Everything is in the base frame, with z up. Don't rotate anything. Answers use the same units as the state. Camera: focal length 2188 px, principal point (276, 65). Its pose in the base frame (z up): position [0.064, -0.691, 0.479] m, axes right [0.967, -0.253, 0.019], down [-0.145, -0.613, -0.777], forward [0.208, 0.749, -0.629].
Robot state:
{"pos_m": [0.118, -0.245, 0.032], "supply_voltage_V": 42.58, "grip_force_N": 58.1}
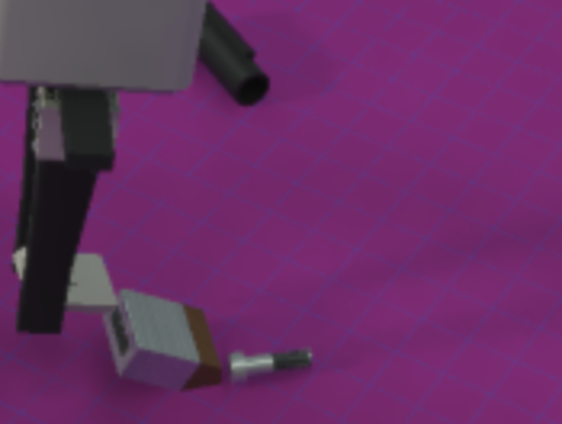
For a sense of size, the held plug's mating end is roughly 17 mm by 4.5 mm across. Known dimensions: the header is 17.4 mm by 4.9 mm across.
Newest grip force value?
58.1 N

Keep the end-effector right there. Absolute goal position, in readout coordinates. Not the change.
[0.118, -0.245, 0.032]
